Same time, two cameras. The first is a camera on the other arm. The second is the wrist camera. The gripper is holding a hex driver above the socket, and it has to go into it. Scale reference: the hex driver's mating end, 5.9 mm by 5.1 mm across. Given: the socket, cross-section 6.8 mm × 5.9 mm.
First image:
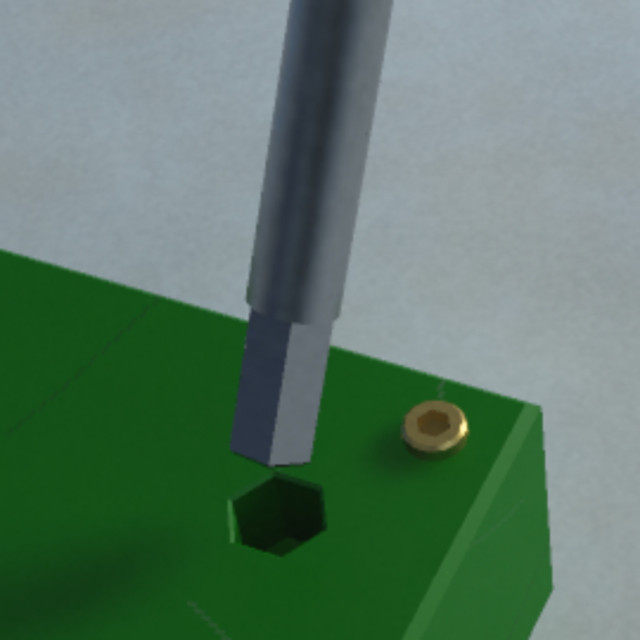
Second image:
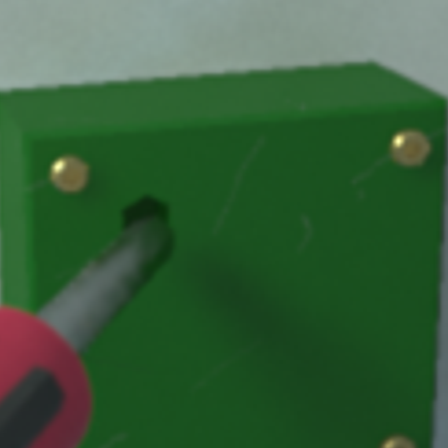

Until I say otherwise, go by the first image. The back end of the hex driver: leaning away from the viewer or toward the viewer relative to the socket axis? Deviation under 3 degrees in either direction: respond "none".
Away
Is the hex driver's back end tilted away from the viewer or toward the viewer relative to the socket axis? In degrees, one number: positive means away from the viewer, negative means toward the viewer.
25
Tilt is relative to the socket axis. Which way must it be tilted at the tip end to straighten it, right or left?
right
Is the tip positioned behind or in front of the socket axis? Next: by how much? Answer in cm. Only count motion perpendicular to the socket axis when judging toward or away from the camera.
Behind, 0.07 cm
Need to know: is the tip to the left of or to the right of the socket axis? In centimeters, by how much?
Right, 0.04 cm
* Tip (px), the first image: x=269, y=451
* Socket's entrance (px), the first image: x=276, y=513
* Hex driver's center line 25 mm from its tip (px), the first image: x=331, y=68
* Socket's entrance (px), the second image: x=147, y=222
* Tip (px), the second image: x=153, y=237
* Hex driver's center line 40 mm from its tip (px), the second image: x=38, y=356
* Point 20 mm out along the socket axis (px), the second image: x=197, y=280
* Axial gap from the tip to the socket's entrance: 0.56 cm
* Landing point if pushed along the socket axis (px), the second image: x=141, y=222
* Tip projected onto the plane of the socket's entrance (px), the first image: x=281, y=504
